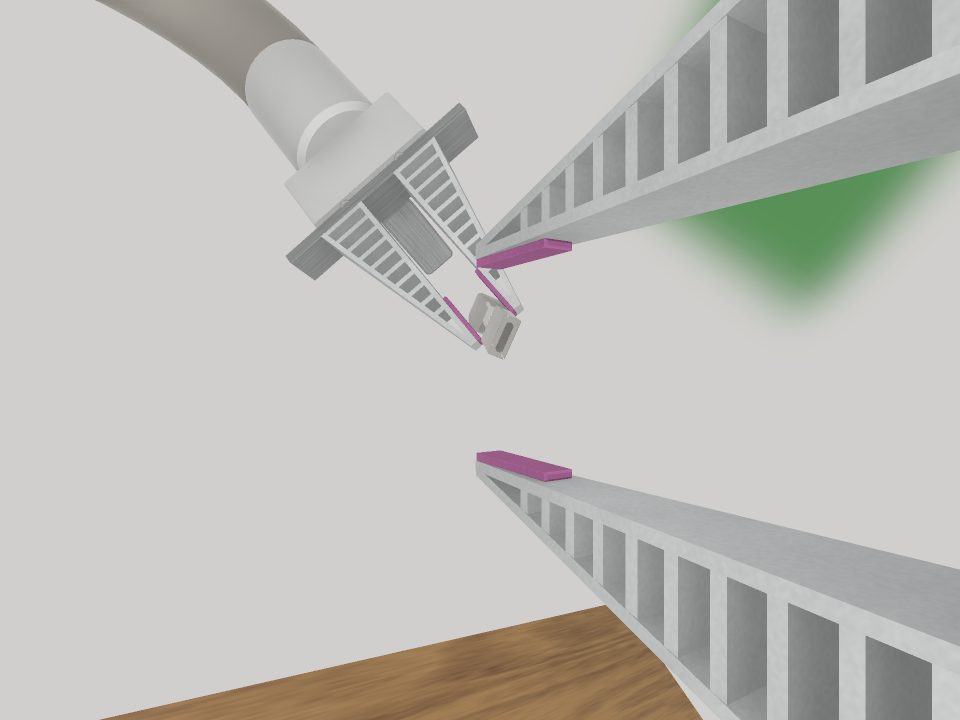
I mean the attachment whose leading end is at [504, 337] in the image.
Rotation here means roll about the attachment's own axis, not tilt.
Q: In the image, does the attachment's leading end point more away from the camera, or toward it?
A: toward
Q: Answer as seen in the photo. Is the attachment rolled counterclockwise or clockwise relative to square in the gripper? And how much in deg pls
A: counterclockwise, 27°
